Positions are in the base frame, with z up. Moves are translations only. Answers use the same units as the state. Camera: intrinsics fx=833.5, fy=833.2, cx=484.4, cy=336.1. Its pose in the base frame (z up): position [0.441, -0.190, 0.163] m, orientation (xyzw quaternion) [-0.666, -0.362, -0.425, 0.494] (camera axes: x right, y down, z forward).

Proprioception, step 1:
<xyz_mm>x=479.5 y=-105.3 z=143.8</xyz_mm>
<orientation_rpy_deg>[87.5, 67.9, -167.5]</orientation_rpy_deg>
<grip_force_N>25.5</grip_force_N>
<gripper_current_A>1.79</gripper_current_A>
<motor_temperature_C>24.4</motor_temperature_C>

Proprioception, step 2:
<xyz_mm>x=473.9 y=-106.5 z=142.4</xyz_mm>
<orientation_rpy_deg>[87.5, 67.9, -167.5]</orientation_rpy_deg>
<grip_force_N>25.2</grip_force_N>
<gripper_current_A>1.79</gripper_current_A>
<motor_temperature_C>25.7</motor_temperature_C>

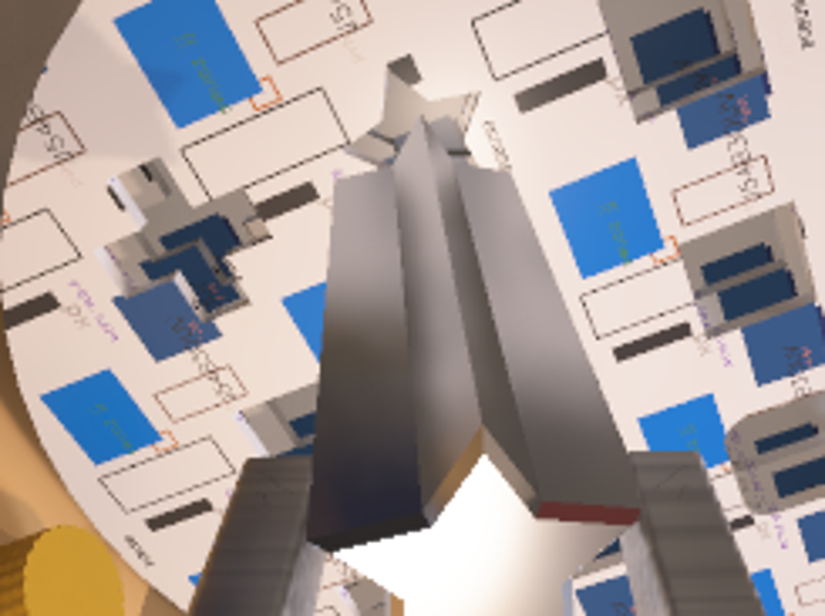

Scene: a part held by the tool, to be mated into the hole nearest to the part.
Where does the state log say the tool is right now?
x=473.9 y=-106.5 z=142.4
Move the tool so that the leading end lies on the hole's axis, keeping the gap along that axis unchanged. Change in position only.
x=0.0 y=0.0 z=-1.9
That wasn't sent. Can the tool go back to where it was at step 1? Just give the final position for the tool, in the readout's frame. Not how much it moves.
x=479.5 y=-105.3 z=143.8
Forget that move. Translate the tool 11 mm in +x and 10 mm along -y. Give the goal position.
x=484.9 y=-116.5 z=142.4
